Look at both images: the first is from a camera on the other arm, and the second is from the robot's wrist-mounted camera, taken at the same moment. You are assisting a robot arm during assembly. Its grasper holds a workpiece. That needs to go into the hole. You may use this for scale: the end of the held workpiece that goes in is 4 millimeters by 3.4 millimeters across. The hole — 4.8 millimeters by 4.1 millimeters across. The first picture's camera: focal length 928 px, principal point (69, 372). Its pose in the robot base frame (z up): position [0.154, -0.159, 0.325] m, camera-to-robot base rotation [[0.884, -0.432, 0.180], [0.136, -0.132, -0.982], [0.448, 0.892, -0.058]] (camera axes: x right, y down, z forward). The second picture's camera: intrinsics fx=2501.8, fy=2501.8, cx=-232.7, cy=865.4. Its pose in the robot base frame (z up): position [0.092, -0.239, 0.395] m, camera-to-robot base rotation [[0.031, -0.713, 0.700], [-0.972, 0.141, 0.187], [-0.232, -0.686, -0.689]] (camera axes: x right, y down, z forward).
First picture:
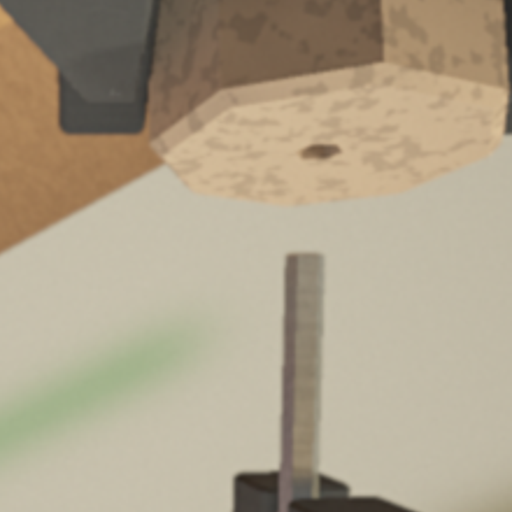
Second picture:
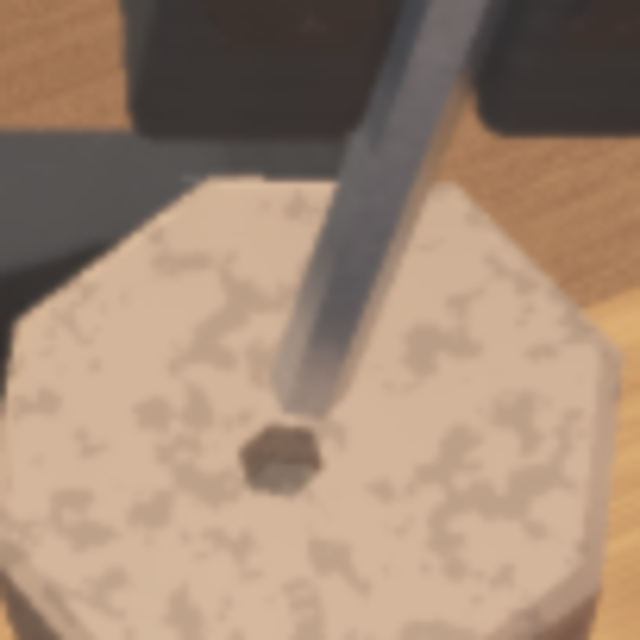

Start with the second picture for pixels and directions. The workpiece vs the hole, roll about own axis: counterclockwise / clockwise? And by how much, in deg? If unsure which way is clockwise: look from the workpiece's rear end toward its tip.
counterclockwise, 3 degrees
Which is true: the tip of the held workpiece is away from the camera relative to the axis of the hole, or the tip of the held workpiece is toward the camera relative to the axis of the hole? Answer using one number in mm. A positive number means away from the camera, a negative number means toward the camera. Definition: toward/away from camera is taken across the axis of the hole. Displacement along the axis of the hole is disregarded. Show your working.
The second picture: tip at (306, 389), hole at (281, 460)
The first picture: tip at (304, 253), hole at (319, 152)
Let g be the gap along the axis, d the offset away from the second picture's camera, and s the offset to the right in the second picture
s ≈ 1.5 mm
In the second picture it looks 3.3 mm out along the axis: 0.44 g + 0.9 d - 0.01 s = 3.3
In the first picture it looks 9.6 mm out along the axis: 0.94 g + 0.17 d + 0.3 s = 9.6
Solving: g = 9.9 mm, d = -1.2 mm
Answer: -1.2
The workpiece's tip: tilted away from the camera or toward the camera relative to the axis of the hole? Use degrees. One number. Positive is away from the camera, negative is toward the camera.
-3
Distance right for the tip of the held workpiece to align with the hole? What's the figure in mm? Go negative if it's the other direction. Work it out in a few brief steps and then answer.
Tip at (306, 389), hole at (281, 460)
Gap along the axis ≈ 10.0 mm
Pushed straight in, it lands at (310, 476)
Its miss has a component of 28.5 px right
Scale that way ≈ 19.11 px/mm
Offset = 28.5 / 19.11 = 1.5 mm
Answer: -1.5
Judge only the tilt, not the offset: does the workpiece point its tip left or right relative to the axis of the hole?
left
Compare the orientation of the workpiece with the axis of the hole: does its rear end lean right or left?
right
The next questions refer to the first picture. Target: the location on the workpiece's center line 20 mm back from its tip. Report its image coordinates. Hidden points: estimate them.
(299, 452)
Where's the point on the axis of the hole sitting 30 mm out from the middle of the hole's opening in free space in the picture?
(330, 455)
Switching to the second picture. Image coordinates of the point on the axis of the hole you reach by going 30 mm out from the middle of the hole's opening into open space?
(259, 149)
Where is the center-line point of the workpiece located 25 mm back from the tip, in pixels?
(426, 69)
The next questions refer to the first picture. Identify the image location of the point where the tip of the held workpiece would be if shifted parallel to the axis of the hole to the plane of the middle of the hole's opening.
(301, 156)
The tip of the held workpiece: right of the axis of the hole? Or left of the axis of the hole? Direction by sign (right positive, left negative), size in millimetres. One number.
-1.7
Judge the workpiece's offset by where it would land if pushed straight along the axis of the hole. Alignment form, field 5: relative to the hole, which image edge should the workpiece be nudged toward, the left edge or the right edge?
Right edge
